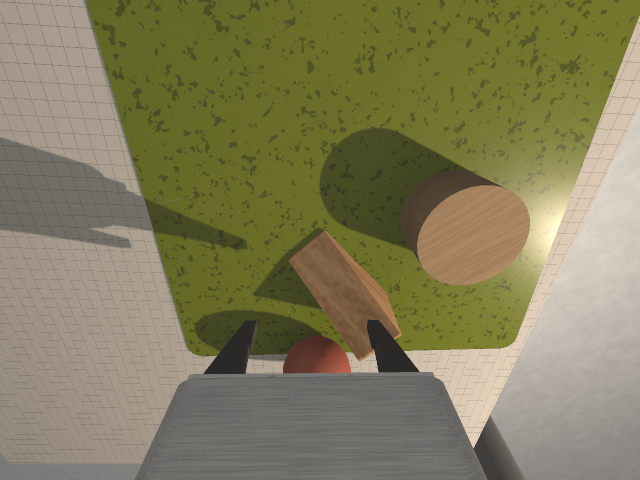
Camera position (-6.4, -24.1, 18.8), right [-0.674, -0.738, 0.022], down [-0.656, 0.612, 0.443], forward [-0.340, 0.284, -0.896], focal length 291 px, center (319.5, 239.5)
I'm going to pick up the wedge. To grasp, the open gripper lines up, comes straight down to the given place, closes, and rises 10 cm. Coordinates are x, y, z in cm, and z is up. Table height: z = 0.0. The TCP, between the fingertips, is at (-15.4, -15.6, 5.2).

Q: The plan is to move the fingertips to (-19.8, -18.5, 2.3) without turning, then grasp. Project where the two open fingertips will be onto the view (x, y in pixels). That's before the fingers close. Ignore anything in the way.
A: (337, 308) and (429, 308)

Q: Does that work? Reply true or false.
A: false
